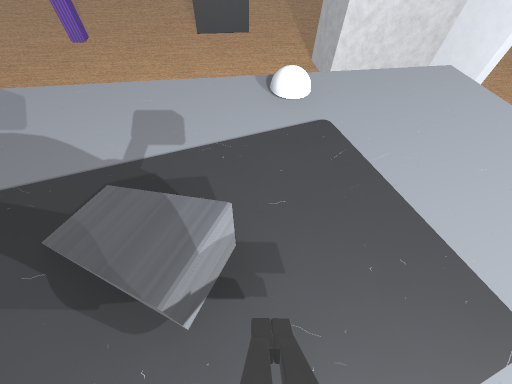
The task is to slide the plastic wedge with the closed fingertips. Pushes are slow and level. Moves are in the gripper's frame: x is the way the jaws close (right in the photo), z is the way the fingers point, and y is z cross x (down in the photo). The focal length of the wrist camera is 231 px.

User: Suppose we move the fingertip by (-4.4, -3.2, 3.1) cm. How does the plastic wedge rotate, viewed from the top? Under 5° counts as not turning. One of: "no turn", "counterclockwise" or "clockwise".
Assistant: counterclockwise
